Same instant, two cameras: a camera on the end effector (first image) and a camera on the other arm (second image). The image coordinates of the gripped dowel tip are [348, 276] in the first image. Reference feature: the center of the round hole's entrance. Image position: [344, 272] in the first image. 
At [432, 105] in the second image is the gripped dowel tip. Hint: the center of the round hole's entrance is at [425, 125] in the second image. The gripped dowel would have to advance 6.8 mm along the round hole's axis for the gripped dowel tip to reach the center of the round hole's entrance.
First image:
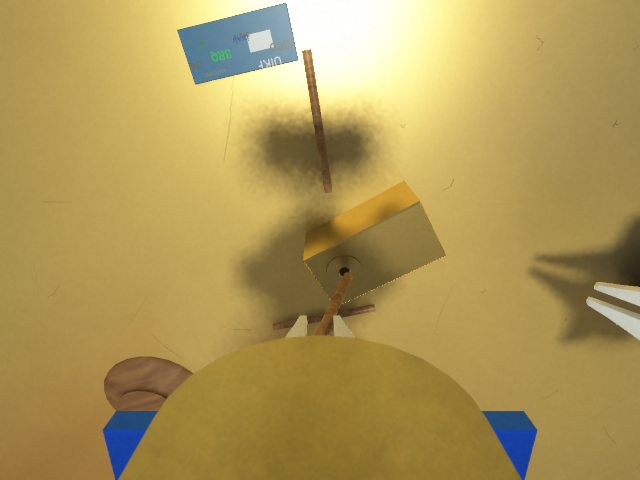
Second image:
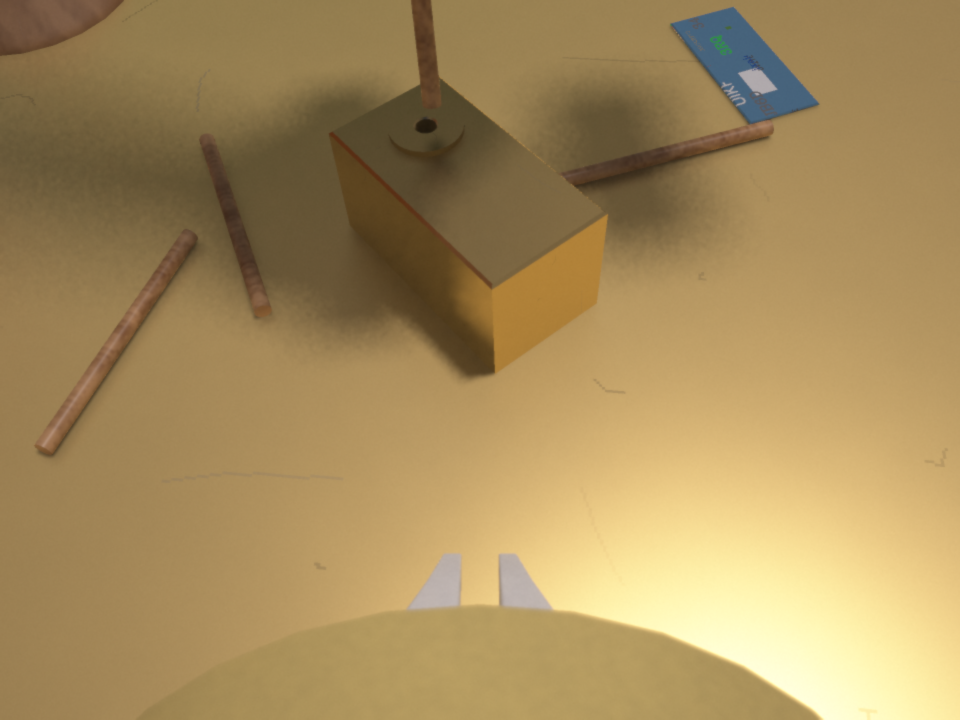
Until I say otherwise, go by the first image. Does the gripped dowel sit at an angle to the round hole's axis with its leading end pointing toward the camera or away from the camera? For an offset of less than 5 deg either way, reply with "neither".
neither
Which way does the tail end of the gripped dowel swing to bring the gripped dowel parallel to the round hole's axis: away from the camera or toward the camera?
away
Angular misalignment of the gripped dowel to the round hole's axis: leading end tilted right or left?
right
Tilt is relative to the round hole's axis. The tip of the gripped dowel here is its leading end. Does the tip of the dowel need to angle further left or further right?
Further left
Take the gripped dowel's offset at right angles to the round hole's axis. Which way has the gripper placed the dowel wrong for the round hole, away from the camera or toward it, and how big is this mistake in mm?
Toward the camera, 2 mm.
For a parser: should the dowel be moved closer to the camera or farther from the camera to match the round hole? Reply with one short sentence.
It should be moved farther from the camera.
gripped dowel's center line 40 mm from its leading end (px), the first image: [323, 329]
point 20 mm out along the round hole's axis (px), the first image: [347, 295]
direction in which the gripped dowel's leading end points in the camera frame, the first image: [0.31, -0.41, 0.86]
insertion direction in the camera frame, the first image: [0.00, -0.44, 0.90]
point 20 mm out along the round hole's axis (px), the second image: [418, 53]
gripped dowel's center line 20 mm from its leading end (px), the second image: [422, 16]
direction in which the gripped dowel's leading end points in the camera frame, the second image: [0.07, 0.78, 0.62]
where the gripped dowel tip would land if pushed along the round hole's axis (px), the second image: [434, 127]
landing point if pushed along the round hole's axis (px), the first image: [347, 268]
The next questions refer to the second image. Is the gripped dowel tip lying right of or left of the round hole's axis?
right
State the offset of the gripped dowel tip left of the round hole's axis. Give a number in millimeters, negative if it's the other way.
-2
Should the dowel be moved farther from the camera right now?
Yes
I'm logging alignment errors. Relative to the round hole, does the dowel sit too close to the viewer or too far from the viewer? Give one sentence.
It sits too close to the viewer.
